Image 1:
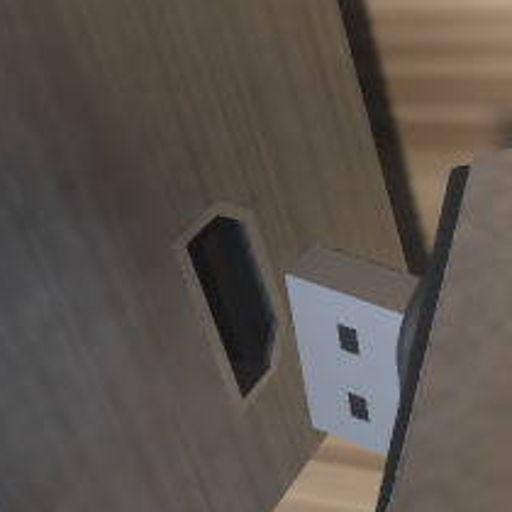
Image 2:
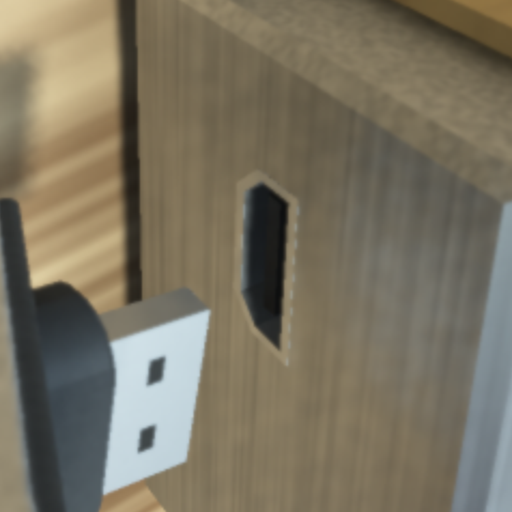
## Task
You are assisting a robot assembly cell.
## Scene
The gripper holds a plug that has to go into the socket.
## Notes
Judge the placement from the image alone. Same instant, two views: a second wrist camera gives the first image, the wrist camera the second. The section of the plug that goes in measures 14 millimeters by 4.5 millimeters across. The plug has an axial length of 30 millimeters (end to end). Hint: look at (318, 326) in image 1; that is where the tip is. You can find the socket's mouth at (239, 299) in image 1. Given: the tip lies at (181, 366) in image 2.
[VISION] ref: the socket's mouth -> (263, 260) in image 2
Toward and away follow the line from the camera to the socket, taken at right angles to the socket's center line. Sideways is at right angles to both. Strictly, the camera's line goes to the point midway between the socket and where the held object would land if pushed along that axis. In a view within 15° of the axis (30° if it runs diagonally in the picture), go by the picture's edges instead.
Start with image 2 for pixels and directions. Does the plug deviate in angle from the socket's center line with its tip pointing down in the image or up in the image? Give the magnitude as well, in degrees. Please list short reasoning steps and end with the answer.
Tip at (181, 366)
10 mm back along its center line: (64, 408)
If it were straight, that would be at (62, 420)
The difference has a component of 10.3 px up in the image
At about 15.4 px/mm, that's 10.3 / 15.4 = 0.7 mm
Its back end leans asin(0.7 / 10) = 4° that way, so its tip points down in the image
So: Down, 4°
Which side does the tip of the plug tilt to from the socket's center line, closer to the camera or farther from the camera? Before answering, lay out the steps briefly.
If it were straight, the plug would be seen about 66° from end-on
It's seen about 59° from end-on
Its back end leans 66 - 59 = 7° closer to the camera, so its tip points farther from the camera
So: Farther
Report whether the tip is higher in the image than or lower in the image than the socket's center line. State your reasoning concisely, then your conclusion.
Tip at (181, 366), socket at (263, 260)
Gap along the axis ≈ 10.0 mm
Pushed straight in, it lands at (289, 317)
Its miss has a component of 63.0 px down in the image
Scale that way ≈ 13.78 px/mm
Offset = 63.0 / 13.78 = 4.6 mm
So: Lower
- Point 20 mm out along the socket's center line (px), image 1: (487, 353)
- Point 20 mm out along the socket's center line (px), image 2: (36, 356)
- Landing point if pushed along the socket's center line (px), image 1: (194, 299)
